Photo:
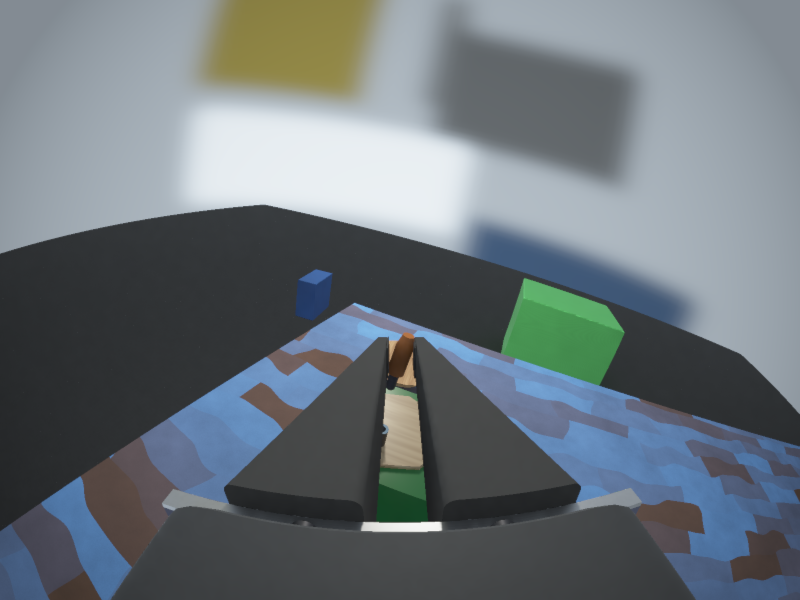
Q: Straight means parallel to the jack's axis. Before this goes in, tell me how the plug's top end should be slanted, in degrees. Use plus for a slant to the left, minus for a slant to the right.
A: +6°

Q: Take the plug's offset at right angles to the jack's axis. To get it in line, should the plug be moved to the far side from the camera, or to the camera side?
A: To the camera side, 6 mm.

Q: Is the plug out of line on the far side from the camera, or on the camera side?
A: On the far side from the camera, 6 mm.

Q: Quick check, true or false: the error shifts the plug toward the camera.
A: False

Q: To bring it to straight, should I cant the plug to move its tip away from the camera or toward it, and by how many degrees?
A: Tip away from the camera, 3°

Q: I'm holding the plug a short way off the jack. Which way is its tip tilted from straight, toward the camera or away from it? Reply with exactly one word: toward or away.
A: toward

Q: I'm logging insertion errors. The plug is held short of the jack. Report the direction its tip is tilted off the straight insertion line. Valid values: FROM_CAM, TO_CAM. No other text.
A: TO_CAM
